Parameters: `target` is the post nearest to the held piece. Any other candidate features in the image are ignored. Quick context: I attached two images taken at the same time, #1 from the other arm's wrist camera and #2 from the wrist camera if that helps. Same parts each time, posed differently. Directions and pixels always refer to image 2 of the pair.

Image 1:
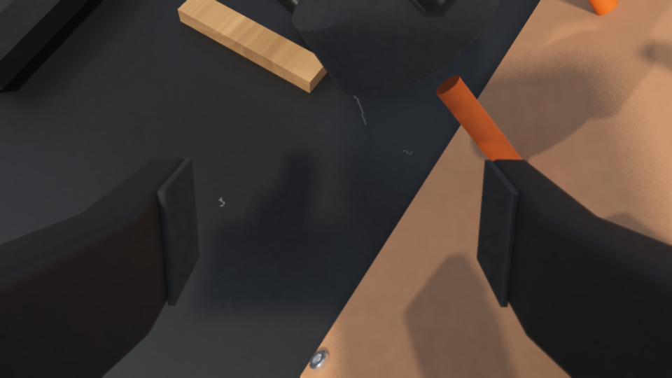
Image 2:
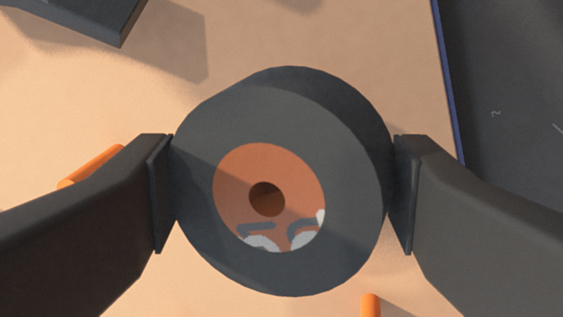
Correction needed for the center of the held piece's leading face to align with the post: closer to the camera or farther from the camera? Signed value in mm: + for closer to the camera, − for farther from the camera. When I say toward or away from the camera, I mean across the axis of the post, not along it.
+0.8
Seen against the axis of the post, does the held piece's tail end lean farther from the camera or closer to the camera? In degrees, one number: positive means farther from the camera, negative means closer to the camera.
+5
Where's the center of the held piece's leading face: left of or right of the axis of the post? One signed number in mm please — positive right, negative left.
-0.9
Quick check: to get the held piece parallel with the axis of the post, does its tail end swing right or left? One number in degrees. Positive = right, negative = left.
+9
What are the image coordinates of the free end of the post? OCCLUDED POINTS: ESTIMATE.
[310, 139]

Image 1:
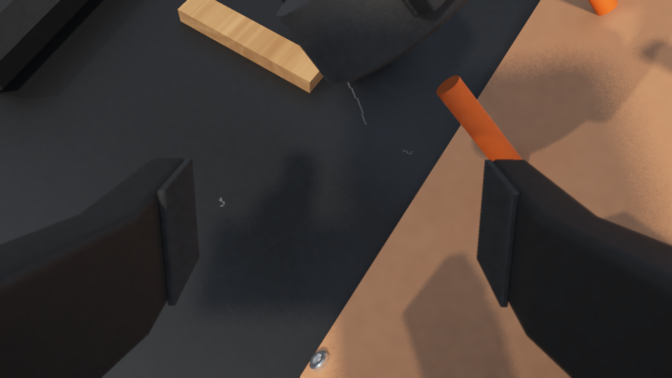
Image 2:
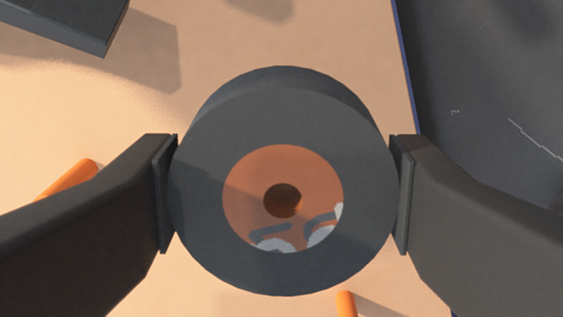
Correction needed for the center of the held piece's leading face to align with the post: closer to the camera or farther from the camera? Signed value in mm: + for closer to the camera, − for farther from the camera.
-1.4
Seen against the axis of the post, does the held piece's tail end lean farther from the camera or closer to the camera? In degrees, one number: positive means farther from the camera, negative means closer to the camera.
+3
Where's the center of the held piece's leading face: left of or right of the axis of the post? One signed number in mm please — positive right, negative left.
-3.4
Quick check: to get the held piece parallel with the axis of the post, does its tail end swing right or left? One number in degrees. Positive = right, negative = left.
+1
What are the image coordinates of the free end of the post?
[297, 141]

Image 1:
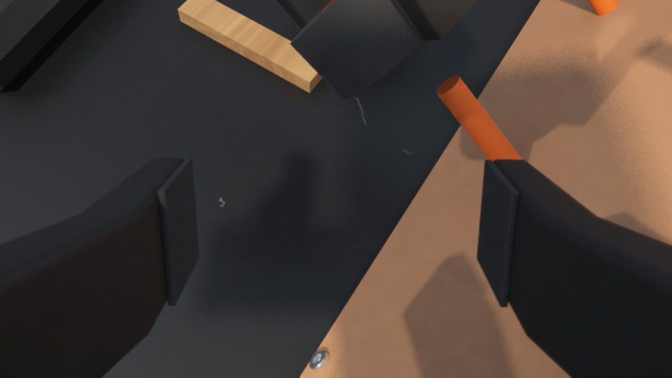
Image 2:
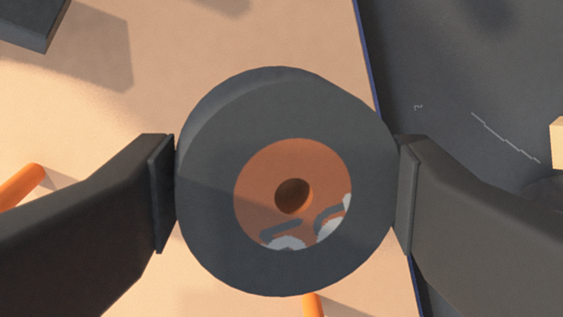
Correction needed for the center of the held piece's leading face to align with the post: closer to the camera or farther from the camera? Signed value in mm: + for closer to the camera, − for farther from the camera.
+1.6
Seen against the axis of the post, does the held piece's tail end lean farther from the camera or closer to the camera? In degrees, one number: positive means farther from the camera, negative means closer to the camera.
+1
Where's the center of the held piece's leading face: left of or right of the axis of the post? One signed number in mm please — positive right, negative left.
+3.6
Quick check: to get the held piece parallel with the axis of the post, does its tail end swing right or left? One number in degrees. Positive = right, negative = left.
-8
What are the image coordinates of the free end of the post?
[256, 140]

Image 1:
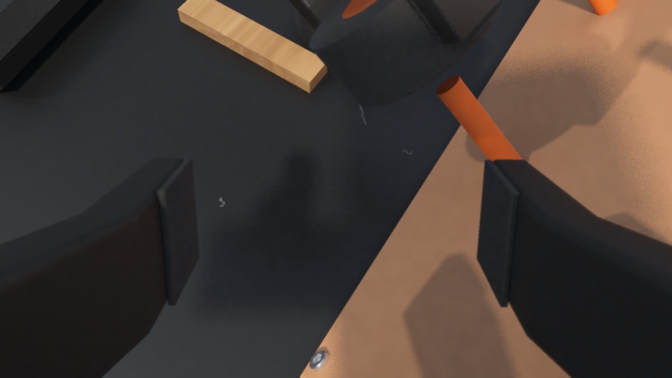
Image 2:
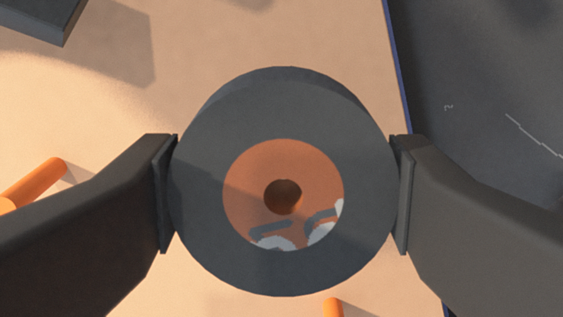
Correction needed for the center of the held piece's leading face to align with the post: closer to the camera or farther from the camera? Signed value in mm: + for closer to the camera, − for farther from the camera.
+2.9
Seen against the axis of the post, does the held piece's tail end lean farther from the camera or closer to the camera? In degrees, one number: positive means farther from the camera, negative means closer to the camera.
0
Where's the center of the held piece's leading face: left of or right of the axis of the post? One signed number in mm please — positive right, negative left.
+2.1
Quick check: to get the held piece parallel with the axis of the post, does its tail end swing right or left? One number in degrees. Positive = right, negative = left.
0
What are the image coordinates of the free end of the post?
[275, 138]

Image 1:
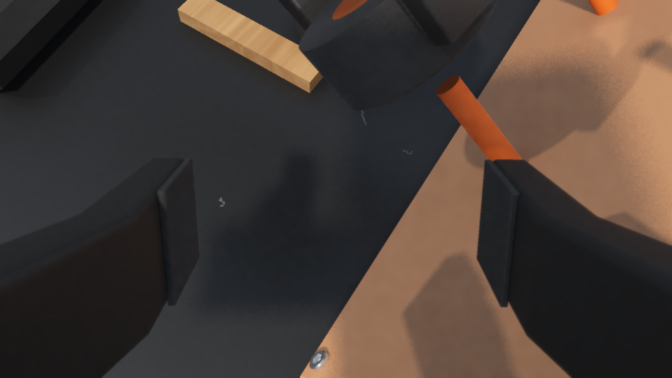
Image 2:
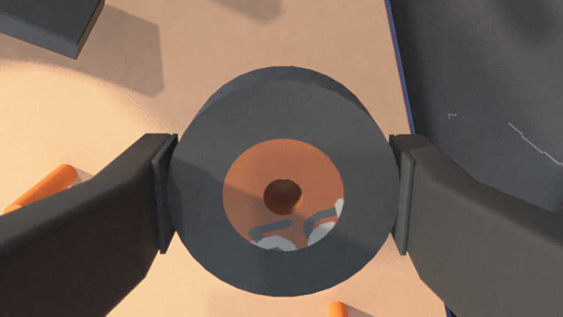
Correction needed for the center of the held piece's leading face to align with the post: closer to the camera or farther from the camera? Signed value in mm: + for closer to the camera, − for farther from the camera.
0.0
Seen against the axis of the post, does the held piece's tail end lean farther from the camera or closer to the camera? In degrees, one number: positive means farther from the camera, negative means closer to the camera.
0
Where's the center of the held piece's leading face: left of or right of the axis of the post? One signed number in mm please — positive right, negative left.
0.0
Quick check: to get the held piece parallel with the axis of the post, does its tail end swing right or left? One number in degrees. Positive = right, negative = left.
0
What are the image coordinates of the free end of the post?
[283, 147]

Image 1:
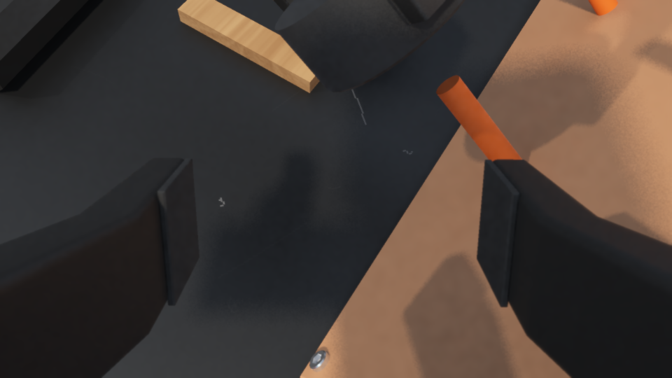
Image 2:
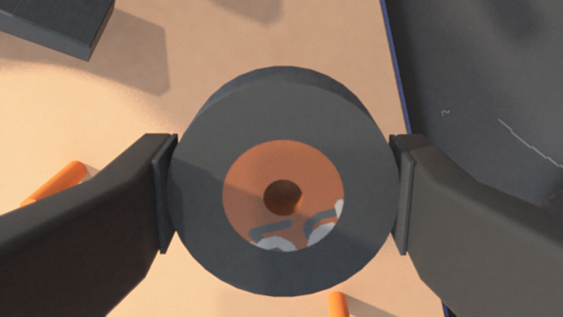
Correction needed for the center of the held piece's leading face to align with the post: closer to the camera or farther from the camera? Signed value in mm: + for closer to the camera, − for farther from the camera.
-1.3
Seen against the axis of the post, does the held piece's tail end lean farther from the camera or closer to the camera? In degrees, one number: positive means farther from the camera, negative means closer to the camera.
0
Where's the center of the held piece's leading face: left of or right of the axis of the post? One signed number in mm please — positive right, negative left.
-0.1
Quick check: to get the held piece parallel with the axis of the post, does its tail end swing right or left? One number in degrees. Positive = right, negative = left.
0
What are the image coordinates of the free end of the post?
[284, 143]
